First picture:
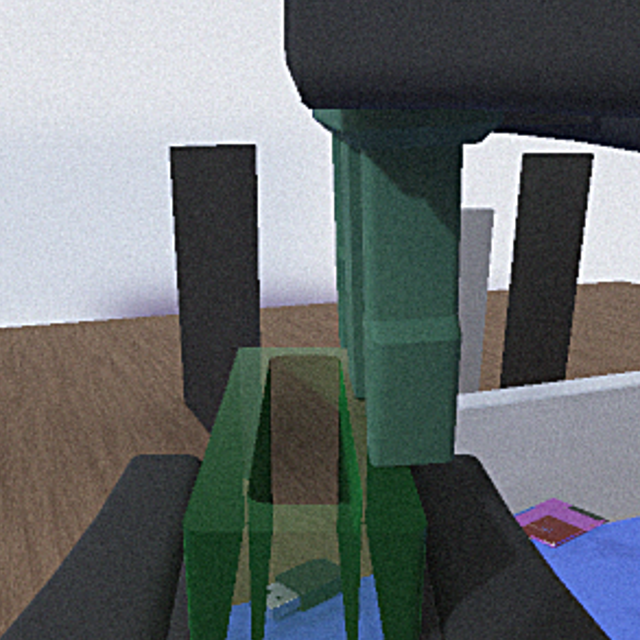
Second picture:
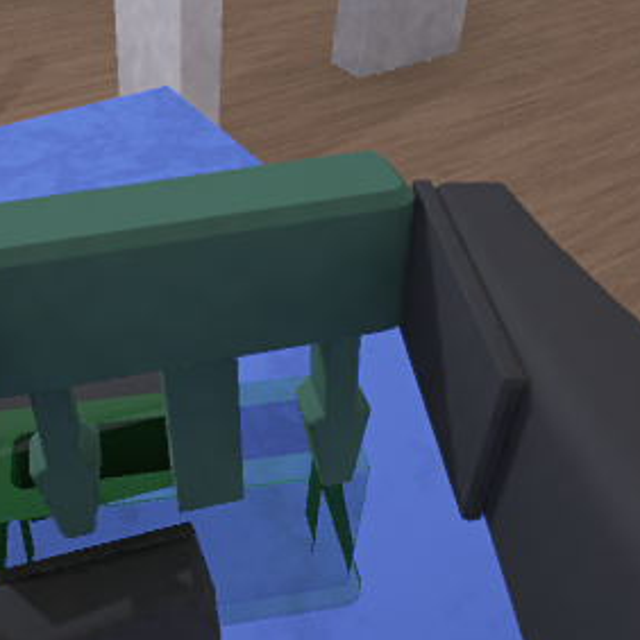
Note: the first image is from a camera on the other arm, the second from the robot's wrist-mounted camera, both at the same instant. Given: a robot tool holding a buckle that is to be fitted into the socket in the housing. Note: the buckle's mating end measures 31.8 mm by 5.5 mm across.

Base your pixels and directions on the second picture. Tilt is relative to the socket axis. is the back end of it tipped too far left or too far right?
left
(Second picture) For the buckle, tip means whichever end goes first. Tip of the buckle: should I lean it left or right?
Left.
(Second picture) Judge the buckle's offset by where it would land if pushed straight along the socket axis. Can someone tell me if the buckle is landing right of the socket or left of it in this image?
It's landing right of it.
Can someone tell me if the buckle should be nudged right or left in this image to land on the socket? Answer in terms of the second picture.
It should be nudged left.
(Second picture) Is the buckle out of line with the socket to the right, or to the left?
right
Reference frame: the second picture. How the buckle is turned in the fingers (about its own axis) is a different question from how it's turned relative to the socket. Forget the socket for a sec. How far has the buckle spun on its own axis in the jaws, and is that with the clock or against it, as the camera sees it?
9.2 degrees against the clock
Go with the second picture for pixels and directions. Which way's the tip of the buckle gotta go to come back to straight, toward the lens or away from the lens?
Away
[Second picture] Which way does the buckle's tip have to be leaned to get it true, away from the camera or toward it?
Away
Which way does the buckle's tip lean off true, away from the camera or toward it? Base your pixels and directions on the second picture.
Toward
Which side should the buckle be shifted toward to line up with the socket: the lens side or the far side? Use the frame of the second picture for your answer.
the far side
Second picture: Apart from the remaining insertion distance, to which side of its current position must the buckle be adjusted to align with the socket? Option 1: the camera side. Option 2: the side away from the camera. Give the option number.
2
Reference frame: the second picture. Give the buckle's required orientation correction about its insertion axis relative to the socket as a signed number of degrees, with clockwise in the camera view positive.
1.9°
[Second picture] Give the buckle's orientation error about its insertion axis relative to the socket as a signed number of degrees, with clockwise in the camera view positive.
-1.9°
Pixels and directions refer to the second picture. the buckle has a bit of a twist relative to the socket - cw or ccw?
ccw
